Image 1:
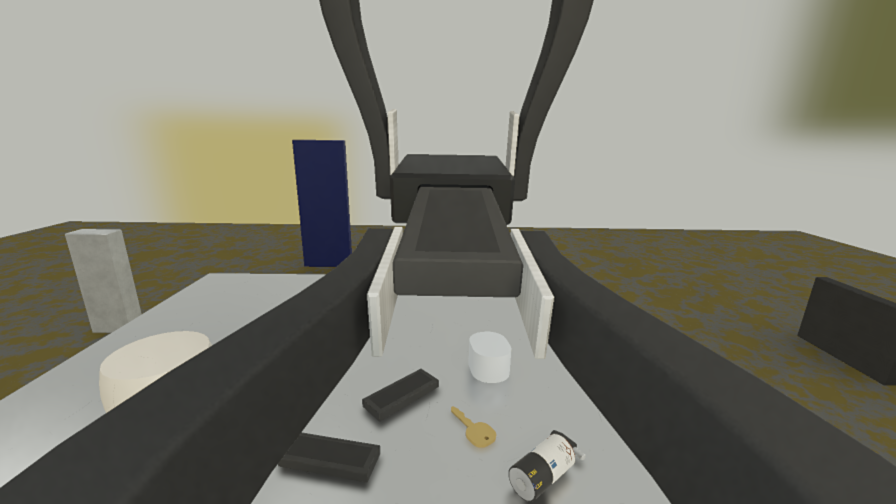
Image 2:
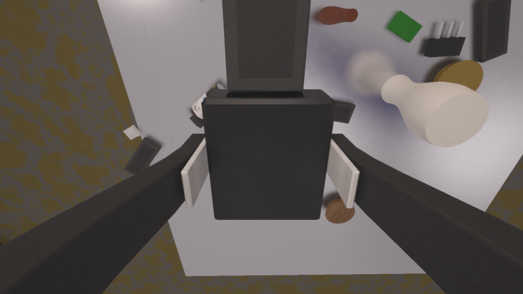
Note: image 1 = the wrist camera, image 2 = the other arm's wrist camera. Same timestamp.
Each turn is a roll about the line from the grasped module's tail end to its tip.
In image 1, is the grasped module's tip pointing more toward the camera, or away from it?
away
